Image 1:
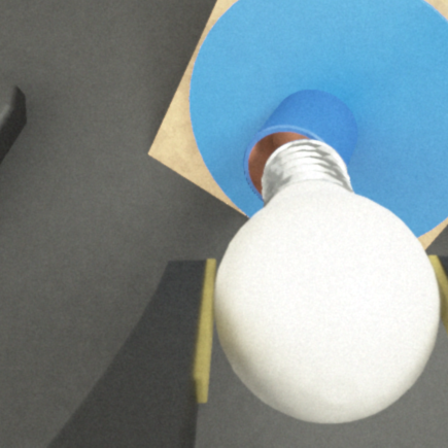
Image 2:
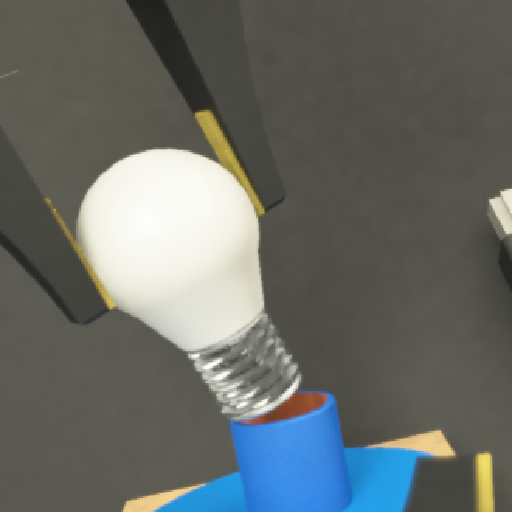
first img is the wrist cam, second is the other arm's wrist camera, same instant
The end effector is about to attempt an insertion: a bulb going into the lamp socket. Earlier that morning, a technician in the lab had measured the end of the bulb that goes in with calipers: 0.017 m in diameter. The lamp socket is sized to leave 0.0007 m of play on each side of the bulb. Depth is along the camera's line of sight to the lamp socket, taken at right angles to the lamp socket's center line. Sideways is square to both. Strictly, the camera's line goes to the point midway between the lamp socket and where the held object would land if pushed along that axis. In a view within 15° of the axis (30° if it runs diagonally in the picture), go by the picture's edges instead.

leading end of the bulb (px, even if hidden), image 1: [304, 175]
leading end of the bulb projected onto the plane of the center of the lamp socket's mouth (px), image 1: [308, 166]
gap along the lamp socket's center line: 3.8 mm
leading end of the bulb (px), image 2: [265, 396]
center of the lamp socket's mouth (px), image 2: [282, 407]
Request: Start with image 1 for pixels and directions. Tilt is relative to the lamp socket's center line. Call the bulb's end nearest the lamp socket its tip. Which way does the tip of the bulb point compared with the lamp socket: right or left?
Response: Left
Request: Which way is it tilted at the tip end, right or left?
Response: left
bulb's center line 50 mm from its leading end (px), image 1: [337, 378]
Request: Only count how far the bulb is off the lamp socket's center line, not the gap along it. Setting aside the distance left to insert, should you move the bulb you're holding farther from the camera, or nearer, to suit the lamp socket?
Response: Farther
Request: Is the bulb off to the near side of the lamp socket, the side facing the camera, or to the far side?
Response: near
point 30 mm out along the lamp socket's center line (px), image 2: [253, 260]
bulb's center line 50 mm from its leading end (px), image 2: [130, 168]
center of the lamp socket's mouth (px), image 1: [289, 172]
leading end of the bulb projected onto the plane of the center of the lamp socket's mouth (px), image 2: [268, 415]
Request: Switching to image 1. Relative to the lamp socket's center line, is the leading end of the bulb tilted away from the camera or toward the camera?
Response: away
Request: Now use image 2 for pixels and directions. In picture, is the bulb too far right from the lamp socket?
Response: No
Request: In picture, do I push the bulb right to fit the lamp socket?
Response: Yes
